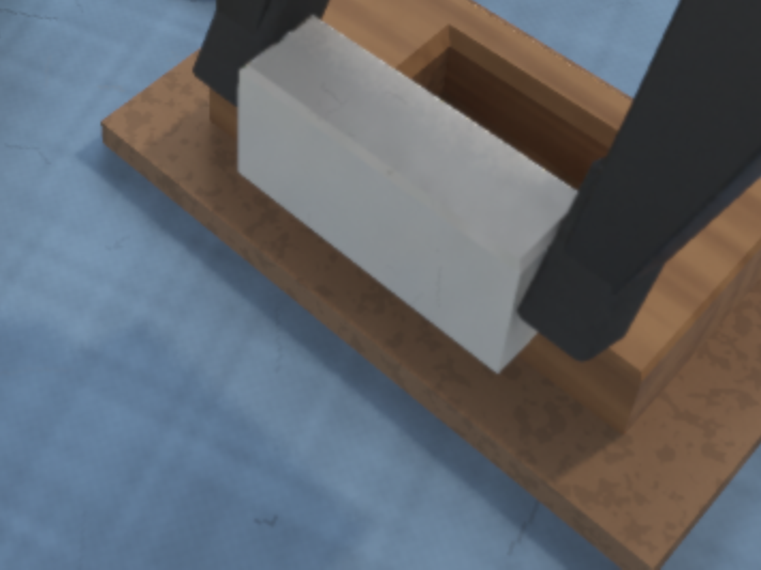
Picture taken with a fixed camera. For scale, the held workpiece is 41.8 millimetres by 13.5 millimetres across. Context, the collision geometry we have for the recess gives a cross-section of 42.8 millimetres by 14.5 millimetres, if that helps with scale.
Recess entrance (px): (540, 141)
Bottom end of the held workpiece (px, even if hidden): (394, 238)
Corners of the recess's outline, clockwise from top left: (389, 88), (451, 37), (704, 198), (644, 262)
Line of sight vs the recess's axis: 41°
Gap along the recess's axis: 8.4 mm
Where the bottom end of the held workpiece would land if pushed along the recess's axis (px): (389, 277)
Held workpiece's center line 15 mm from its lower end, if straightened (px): (403, 164)
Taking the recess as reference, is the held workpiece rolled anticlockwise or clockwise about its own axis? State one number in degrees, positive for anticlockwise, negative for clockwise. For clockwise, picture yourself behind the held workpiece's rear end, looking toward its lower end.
0
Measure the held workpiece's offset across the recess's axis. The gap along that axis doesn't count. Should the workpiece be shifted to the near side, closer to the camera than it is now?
No
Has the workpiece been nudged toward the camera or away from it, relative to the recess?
Toward it
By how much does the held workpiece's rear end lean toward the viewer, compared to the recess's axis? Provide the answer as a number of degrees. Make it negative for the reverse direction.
0
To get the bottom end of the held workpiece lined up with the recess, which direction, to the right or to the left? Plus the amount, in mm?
16.5 mm right
